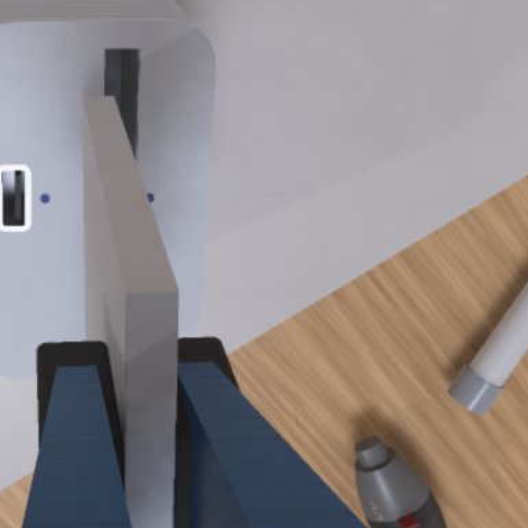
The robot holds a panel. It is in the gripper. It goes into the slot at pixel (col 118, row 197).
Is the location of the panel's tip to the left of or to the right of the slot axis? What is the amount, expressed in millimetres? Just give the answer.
left, 5.8 mm
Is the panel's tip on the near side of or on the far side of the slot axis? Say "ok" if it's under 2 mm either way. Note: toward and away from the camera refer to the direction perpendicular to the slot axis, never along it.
far side
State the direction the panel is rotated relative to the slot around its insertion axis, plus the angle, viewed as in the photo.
counterclockwise, 2°
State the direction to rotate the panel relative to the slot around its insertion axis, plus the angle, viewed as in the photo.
clockwise, 2°
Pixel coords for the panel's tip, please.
(99,240)
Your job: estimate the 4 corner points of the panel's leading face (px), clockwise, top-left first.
(82,96), (113,95), (114,369), (85,369)
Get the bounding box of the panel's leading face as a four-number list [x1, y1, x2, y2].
[82, 95, 114, 369]
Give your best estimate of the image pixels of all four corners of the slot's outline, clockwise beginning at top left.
(105,49), (139,49), (129,330), (98,331)
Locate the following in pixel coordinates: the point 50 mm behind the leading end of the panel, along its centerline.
(119,352)
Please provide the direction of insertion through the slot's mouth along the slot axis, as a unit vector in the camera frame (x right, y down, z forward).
[-0.02, -0.39, 0.92]
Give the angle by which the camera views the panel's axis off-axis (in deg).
22°
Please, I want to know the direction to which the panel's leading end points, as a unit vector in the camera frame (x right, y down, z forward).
[-0.02, -0.39, 0.92]
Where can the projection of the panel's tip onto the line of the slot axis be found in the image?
(119,202)
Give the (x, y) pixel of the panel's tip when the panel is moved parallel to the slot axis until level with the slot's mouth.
(98,235)
